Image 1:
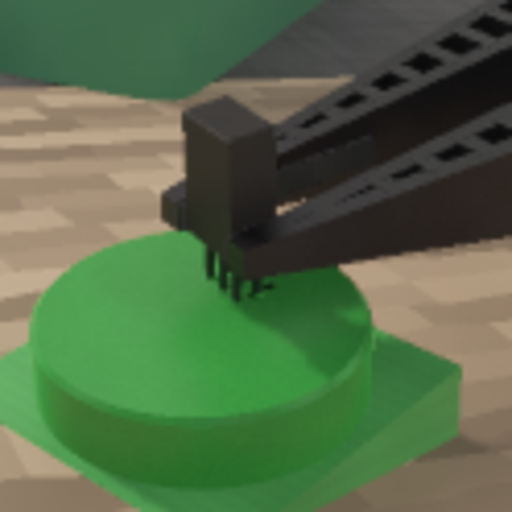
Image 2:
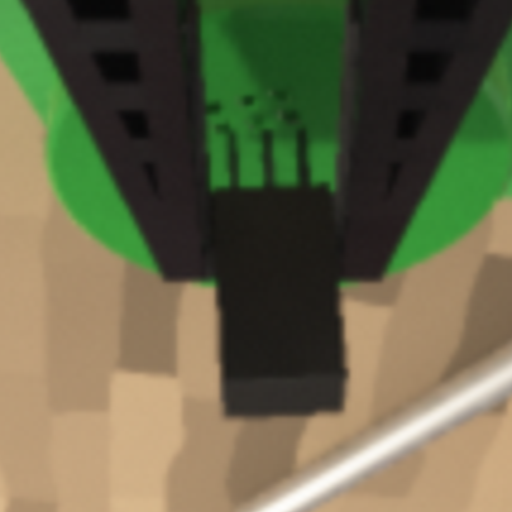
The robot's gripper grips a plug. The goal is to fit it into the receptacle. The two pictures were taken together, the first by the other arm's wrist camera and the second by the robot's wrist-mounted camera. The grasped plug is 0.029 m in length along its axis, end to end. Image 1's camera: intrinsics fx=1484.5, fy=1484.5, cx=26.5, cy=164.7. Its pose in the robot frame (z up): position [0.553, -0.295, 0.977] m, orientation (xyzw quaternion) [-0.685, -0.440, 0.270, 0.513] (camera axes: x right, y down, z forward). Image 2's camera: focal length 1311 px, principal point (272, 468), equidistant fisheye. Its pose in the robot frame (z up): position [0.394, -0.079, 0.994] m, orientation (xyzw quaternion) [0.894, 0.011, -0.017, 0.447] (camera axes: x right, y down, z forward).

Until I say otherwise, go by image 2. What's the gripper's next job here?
Tilt the plug's rear end 2° left, pivoting on its leading end. Turn it 14° counterclockwise, as seen from its rear end. Shift the plug 1.4 mm left and 3.0 mm closer to the camera. Then push it straight in.
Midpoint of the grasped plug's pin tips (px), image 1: (233, 284)
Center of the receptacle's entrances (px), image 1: (244, 282)
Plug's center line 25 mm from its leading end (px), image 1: (228, 142)
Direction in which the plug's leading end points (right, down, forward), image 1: [0.10, 0.85, 0.51]
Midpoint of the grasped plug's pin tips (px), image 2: (266, 142)
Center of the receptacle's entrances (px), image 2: (252, 113)
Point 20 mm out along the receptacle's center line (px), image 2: (254, 279)
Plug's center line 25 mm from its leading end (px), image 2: (281, 359)
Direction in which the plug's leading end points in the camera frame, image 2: [-0.06, -0.92, 0.38]
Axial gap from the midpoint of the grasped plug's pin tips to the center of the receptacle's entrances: 1.5 mm
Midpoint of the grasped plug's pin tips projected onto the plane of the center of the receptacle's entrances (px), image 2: (266, 131)
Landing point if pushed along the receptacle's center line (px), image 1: (233, 293)
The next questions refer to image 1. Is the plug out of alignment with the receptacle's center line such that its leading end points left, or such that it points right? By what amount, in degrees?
0°
